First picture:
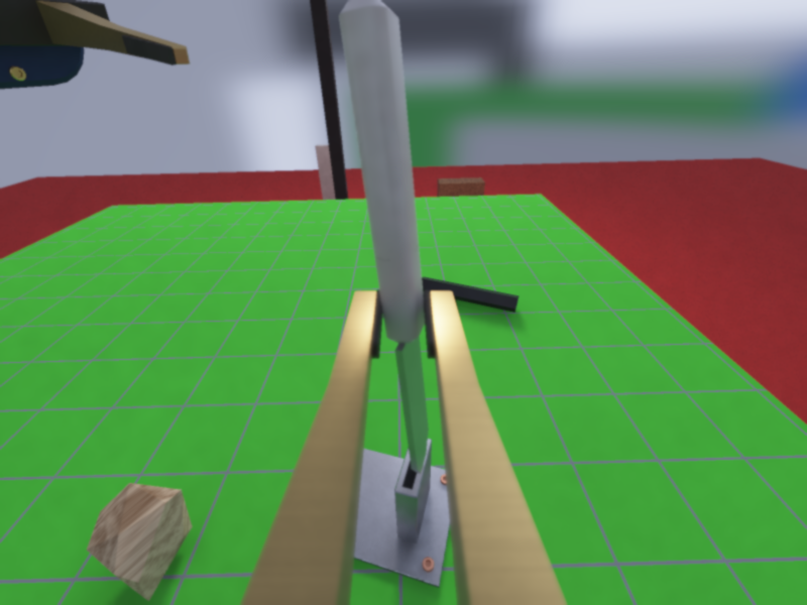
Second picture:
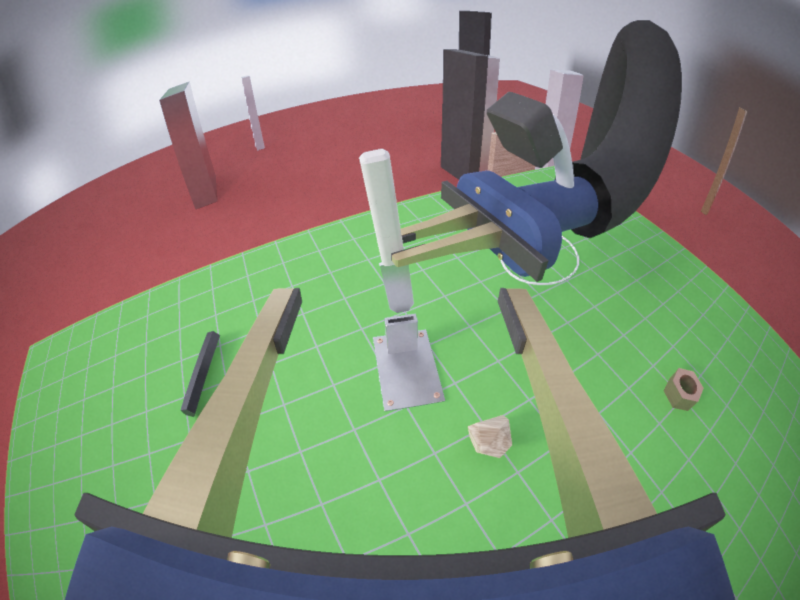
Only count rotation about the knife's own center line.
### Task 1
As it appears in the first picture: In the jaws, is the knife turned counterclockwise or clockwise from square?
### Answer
clockwise
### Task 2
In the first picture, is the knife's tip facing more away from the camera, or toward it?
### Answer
away
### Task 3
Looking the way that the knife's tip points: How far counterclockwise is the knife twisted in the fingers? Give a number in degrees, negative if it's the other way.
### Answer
-16
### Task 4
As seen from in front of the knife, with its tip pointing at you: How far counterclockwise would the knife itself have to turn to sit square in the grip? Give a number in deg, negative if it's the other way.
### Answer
-16
